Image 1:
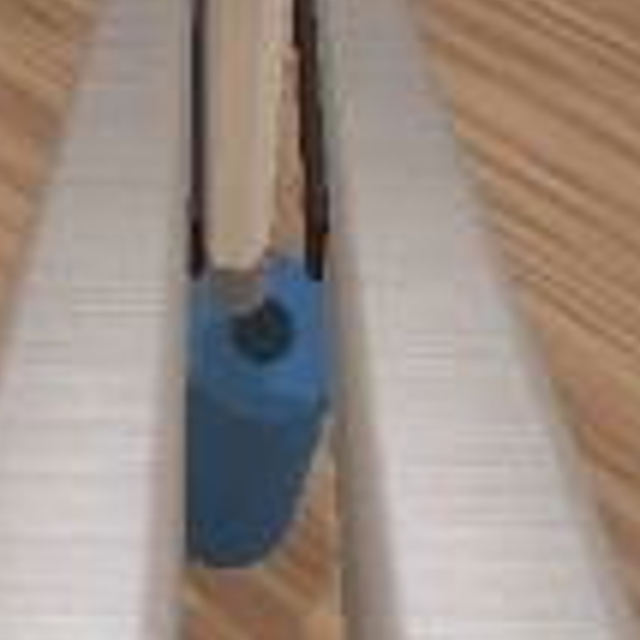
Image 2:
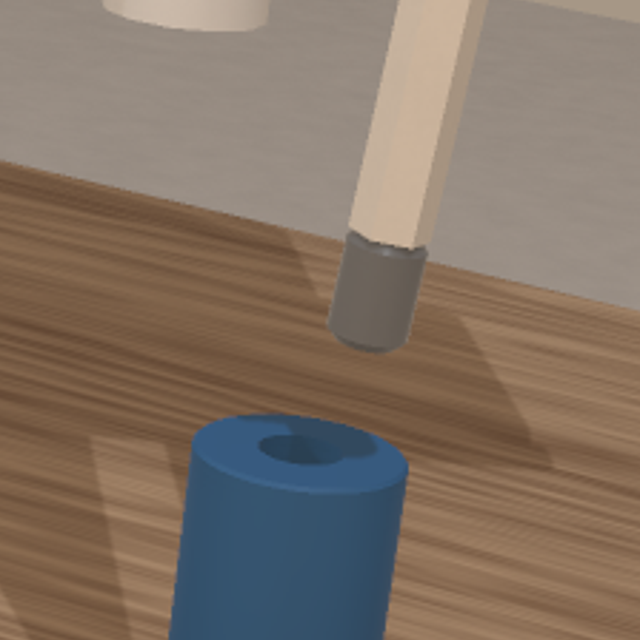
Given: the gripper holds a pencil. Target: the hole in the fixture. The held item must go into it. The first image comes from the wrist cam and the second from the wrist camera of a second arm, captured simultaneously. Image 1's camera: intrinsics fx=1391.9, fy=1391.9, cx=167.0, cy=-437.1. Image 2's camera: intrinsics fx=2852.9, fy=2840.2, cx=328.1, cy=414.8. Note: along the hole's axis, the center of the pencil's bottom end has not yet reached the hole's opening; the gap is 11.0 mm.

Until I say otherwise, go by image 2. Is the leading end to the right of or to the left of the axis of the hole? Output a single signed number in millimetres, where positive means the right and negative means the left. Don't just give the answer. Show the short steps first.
Leading end at (364, 342), hole at (301, 449)
Gap along the axis ≈ 11.0 mm
Pushed straight in, it lands at (349, 450)
Its miss has a component of 48.3 px to the right
Scale that way ≈ 10.51 px/mm
Offset = 48.3 / 10.51 = 4.6 mm
=> 4.6

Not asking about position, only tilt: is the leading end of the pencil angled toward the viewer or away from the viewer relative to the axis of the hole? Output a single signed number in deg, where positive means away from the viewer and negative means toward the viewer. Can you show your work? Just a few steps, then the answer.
Leading end at (364, 342)
30 mm back along its center line: (435, 36)
If it were straight, that would be at (408, 30)
The difference has a component of 1.1 px toward the viewer
At about 2.09 px/mm, that's 1.1 / 2.09 = 0.5 mm
Its top leans asin(0.5 / 30) = 1° that way, so its leading end points away from the viewer
=> 1

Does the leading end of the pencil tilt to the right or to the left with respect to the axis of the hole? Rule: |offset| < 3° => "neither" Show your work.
Leading end at (364, 342)
30 mm back along its center line: (435, 36)
If it were straight, that would be at (408, 30)
The difference has a component of 27.4 px to the right
At about 11.02 px/mm, that's 27.4 / 11.02 = 2.5 mm
Its top leans asin(2.5 / 30) = 5° that way, so its leading end points to the left
=> left

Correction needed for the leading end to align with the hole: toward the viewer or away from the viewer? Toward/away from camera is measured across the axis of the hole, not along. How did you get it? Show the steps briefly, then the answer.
Image 2: leading end at (364, 342), hole at (301, 449)
Image 1: leading end at (232, 288), hole at (262, 329)
Let g be the gap along the axis, d the offset away from image 2's camera, and s the offset to the right in image 2
s ≈ 4.6 mm
In image 2 it looks 10.9 mm out along the axis: 0.94 g + 0.33 d = 10.9
In image 1 it looks 3.0 mm out along the axis: 0.44 g - 0.9 d - 0.06 s = 3.0
Solving: g = 11.0 mm, d = 1.7 mm
=> toward
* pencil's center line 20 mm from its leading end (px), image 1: (236, 191)
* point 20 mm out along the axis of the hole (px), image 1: (282, 245)
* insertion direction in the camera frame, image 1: [-0.07, 0.80, 0.59]
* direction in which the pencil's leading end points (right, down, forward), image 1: [0.00, 0.82, 0.57]
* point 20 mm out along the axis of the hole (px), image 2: (327, 248)
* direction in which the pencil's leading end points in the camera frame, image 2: [-0.21, 0.92, 0.34]
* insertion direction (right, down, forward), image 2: [-0.13, 0.94, 0.32]
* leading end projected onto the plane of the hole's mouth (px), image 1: (223, 332)
